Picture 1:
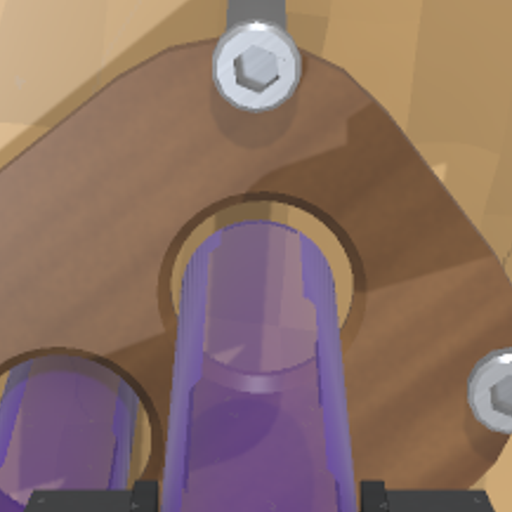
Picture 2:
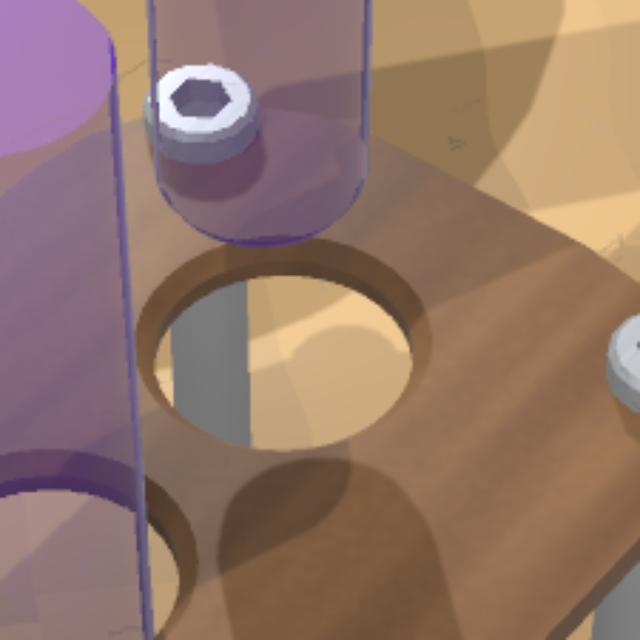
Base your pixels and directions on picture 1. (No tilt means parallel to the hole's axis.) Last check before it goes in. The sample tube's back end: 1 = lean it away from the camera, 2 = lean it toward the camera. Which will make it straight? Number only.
2
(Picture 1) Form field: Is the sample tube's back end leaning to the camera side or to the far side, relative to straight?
The back end leans 1.7° to the far side.
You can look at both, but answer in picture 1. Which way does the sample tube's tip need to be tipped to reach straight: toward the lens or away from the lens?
Away from the lens, by 1.7°.
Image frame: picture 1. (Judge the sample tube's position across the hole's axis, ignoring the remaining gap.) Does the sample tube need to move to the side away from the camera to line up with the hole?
Yes
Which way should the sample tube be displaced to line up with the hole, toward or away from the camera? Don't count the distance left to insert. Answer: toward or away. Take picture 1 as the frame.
away
